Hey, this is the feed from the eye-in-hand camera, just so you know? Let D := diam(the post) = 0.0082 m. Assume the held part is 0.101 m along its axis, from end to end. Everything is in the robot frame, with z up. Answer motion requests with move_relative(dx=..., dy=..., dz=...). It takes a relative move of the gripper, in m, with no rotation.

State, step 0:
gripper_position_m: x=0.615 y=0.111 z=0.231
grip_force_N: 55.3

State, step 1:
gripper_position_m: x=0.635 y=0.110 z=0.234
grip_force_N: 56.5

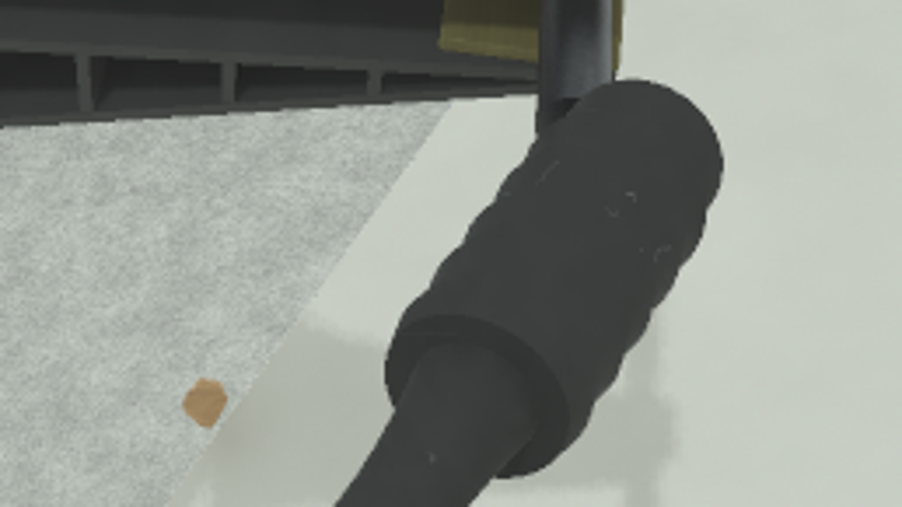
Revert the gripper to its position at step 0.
move_relative(dx=-0.020, dy=0.001, dz=-0.003)
